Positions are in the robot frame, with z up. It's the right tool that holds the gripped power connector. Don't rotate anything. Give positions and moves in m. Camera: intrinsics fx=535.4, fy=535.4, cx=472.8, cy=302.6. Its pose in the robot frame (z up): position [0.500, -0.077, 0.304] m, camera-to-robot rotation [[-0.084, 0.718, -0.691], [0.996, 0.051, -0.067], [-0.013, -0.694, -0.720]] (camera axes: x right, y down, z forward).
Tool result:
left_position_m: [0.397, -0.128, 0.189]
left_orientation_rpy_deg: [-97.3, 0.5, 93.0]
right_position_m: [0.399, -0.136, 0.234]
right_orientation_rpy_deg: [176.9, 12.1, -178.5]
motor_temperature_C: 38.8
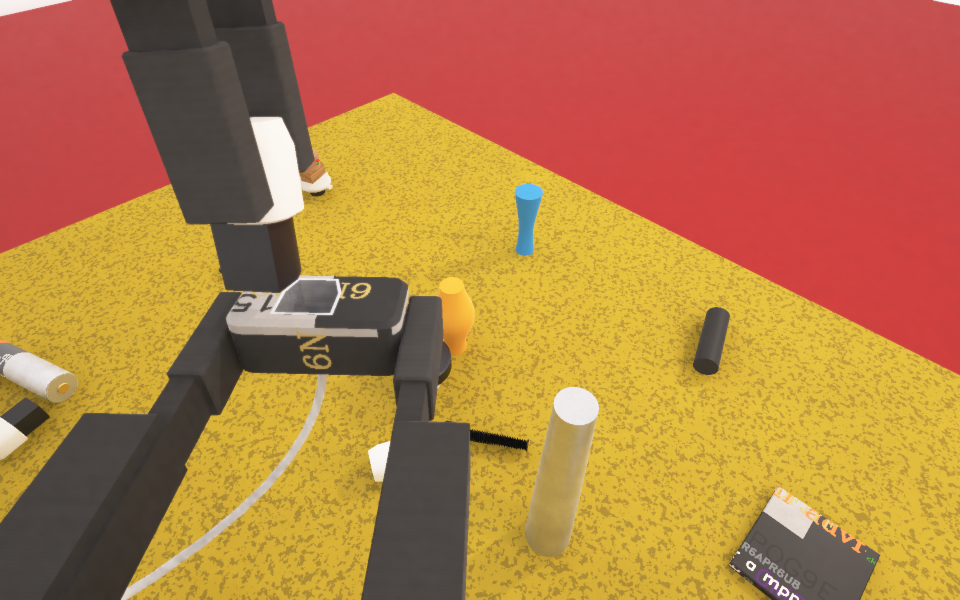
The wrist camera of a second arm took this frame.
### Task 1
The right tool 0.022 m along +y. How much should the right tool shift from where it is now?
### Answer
[0.000, 0.022, 0.000]
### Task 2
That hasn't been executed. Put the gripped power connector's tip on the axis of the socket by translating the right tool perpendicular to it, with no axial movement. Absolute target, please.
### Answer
[0.391, -0.130, 0.233]
